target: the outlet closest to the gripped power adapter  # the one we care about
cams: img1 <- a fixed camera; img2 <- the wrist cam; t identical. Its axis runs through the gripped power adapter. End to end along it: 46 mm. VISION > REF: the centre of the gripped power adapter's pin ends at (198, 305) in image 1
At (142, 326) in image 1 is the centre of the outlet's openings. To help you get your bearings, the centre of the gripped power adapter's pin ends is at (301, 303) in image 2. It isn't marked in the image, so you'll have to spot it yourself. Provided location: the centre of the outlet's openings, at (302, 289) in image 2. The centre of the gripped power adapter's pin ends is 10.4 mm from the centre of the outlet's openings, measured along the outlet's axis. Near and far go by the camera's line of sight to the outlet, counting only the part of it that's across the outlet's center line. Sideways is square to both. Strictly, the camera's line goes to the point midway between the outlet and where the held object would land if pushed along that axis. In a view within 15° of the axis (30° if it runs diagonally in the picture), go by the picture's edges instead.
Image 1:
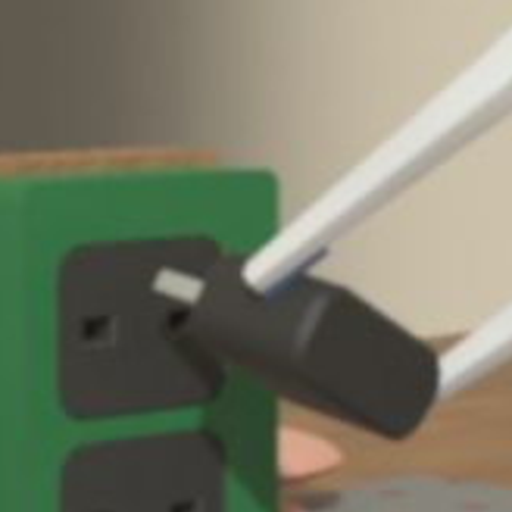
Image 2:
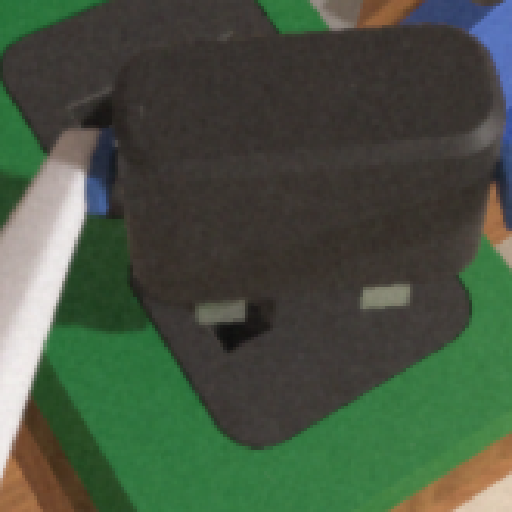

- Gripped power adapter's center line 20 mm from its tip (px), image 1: (272, 331)
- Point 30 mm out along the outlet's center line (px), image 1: (244, 339)
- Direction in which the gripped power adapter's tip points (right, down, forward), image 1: [-0.63, -0.26, 0.73]
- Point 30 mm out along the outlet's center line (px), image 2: (345, 190)
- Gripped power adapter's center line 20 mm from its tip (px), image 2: (304, 220)
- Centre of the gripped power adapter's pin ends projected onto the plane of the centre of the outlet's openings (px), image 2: (288, 333)
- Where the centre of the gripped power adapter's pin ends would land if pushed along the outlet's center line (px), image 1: (164, 301)

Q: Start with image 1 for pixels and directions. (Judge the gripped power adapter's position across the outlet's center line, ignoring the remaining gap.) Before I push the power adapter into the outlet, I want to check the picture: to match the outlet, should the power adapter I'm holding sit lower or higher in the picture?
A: lower

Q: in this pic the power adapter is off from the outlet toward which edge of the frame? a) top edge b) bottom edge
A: a

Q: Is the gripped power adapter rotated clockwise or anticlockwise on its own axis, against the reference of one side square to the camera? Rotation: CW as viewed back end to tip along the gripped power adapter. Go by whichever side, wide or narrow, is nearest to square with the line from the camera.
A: Clockwise

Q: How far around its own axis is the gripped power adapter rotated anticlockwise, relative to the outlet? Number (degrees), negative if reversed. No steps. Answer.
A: -28

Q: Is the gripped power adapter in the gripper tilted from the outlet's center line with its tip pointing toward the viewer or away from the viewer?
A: Toward

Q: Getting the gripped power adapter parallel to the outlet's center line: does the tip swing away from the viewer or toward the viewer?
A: Away

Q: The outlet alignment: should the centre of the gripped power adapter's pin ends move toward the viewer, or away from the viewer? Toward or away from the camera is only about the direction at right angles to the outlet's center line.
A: Toward

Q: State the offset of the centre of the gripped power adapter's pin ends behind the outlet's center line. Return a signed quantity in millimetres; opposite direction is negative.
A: +5

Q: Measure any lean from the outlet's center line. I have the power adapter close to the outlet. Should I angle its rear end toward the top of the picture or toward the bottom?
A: Top

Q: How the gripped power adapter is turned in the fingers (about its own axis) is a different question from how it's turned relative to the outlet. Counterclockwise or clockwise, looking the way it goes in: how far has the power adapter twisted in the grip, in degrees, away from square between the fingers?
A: counterclockwise, 9 degrees
